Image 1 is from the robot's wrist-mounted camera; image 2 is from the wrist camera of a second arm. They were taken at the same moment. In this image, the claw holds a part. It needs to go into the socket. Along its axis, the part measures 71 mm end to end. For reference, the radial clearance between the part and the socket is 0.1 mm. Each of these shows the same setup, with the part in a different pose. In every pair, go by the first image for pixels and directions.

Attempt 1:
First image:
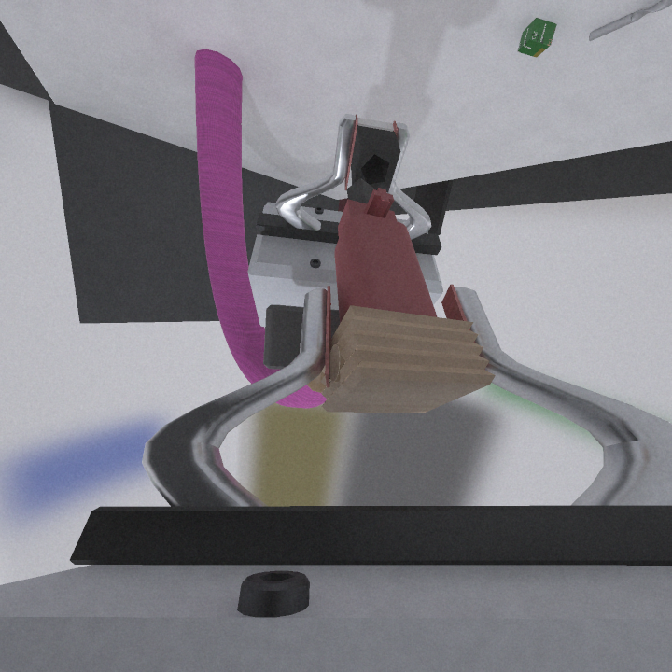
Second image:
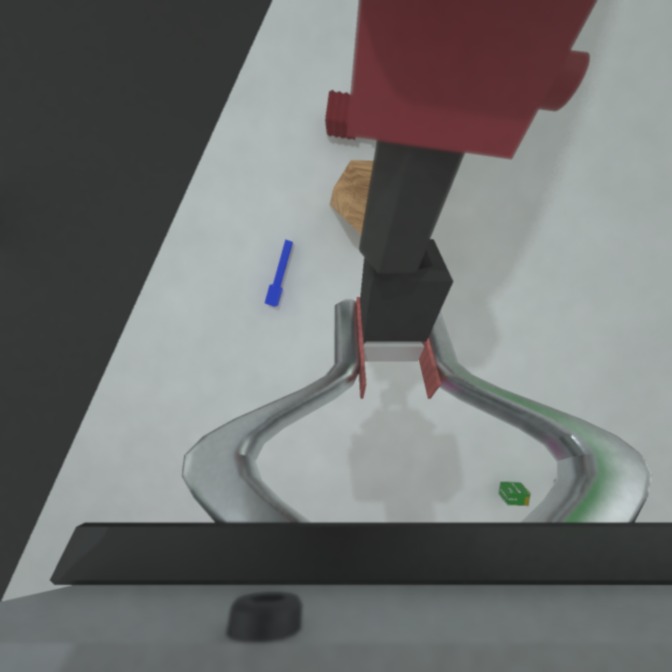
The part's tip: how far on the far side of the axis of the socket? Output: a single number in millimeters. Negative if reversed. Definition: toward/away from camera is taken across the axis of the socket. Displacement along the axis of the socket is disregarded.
3.7
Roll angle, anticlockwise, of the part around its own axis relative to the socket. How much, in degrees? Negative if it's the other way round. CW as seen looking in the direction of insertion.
-9
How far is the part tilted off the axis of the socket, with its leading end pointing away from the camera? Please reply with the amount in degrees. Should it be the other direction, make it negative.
-3
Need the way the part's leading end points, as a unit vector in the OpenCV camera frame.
[-0.07, -0.86, 0.50]

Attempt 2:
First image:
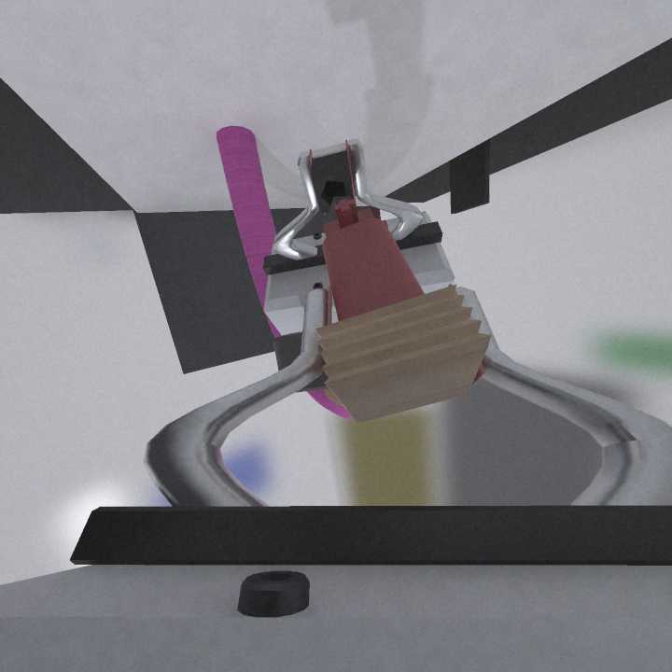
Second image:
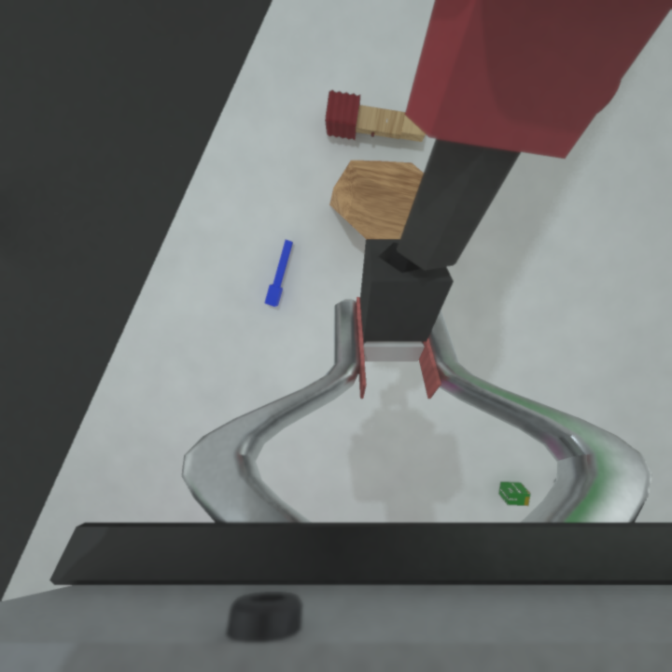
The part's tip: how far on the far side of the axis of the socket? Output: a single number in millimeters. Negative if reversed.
3.5
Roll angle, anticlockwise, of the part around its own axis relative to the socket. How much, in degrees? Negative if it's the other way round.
4
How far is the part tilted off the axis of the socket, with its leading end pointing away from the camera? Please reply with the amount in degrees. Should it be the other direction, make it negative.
1
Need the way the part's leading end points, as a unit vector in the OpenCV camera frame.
[-0.17, -0.79, 0.59]

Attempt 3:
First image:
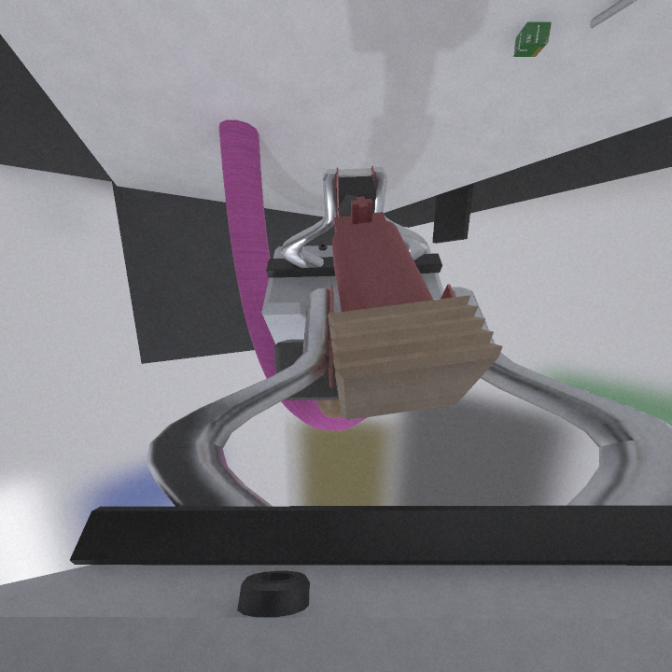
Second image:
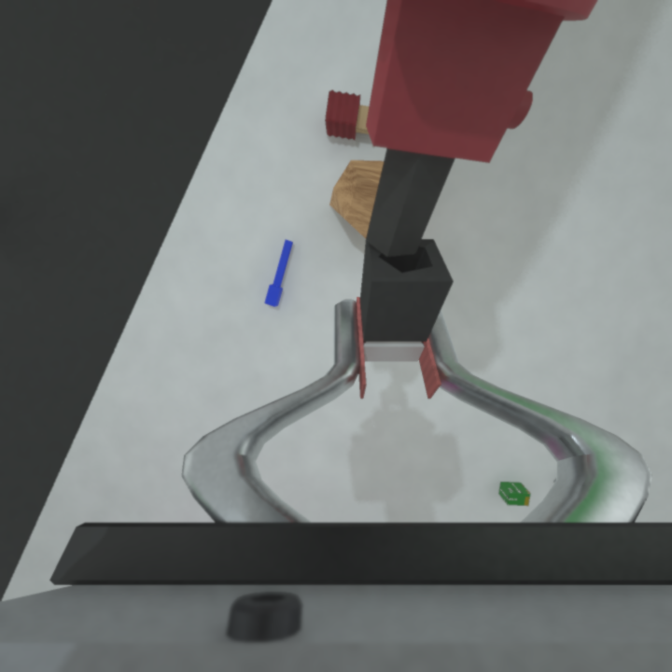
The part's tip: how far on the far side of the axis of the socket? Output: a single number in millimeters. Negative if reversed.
-3.3
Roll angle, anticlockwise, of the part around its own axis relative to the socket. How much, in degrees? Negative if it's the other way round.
1
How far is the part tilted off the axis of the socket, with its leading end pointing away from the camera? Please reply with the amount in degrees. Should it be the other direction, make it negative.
-1
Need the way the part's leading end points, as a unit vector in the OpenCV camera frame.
[-0.12, -0.80, 0.59]

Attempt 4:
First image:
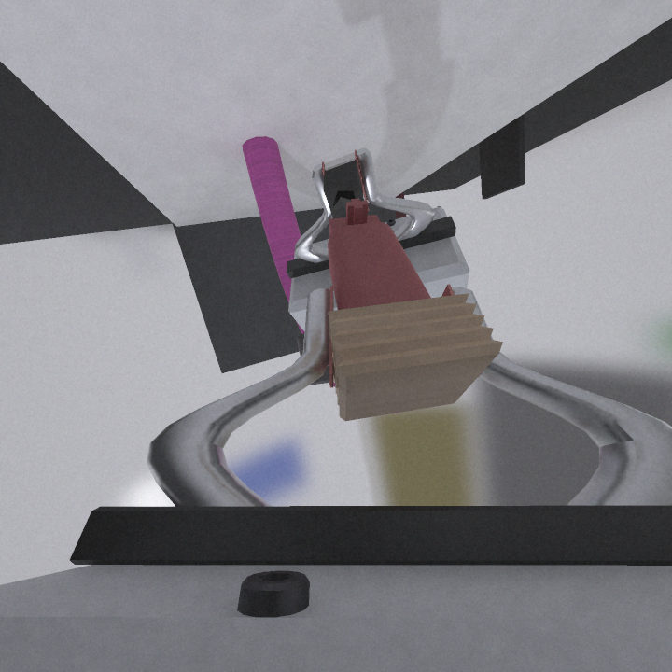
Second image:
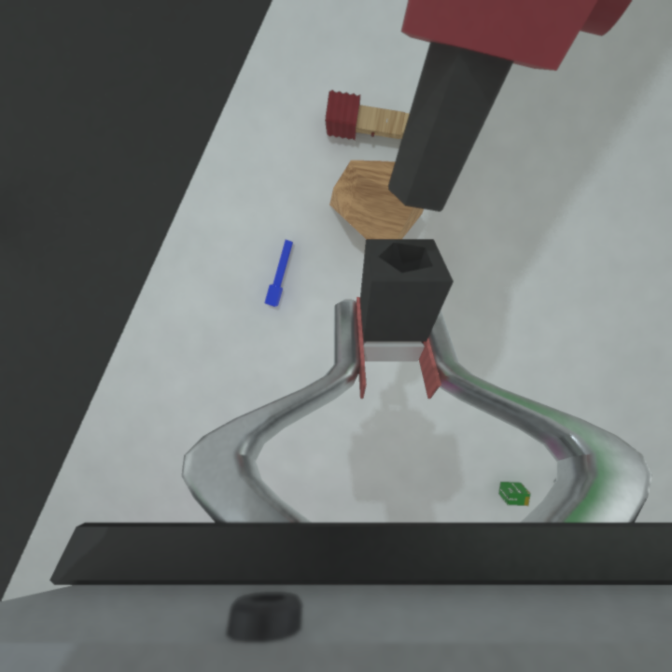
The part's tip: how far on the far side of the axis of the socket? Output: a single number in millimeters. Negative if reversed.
-1.8
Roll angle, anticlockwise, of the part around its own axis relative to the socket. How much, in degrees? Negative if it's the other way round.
-17
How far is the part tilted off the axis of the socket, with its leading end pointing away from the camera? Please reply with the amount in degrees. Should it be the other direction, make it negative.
2
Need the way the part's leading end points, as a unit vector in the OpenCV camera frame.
[-0.15, -0.78, 0.60]

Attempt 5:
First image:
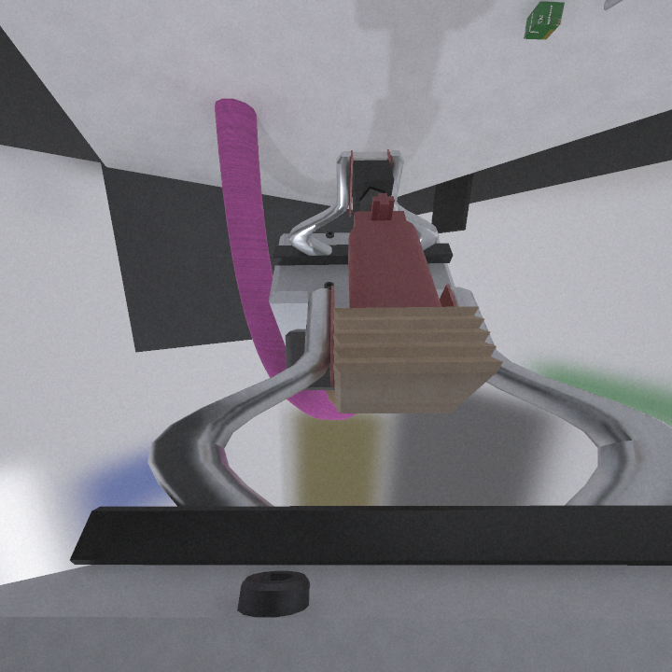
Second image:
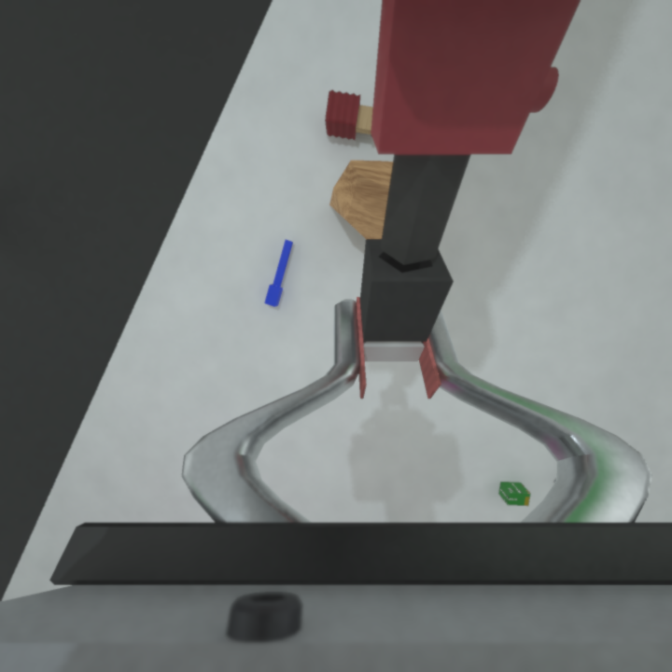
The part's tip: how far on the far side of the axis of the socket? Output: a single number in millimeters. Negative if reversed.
0.0
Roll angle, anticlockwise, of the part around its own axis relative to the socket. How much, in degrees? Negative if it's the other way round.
0
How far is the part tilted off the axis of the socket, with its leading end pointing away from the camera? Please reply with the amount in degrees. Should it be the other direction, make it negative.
0
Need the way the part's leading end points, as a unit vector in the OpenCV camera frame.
[0.00, -0.82, 0.57]

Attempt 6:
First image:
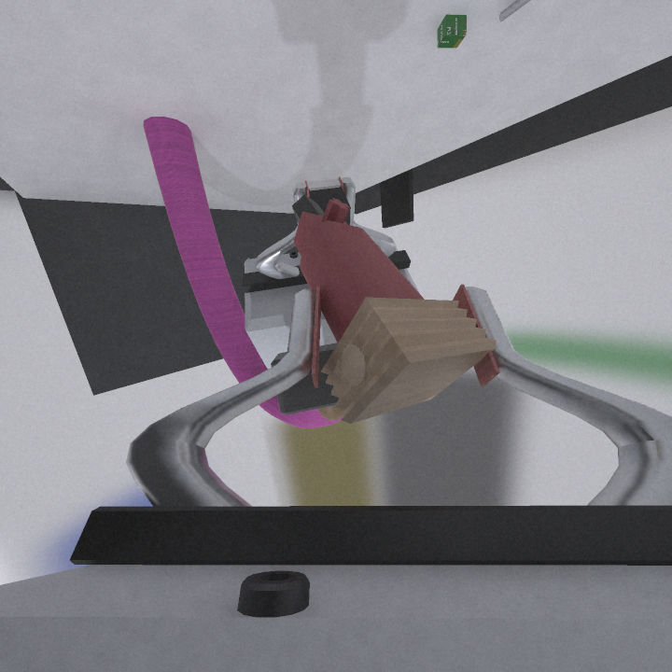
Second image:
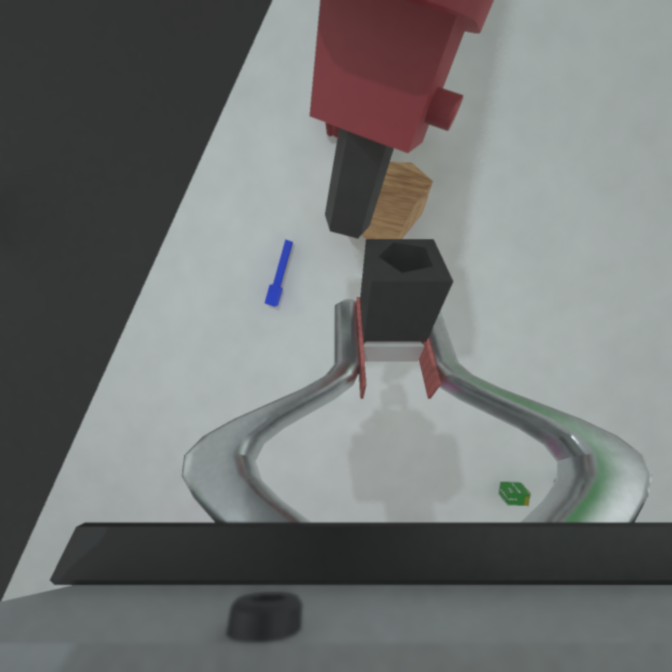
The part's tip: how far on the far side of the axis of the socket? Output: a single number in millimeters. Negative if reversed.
-10.7
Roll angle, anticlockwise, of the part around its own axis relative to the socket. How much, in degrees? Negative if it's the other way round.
-25
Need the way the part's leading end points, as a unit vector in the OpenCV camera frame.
[-0.39, -0.75, 0.53]
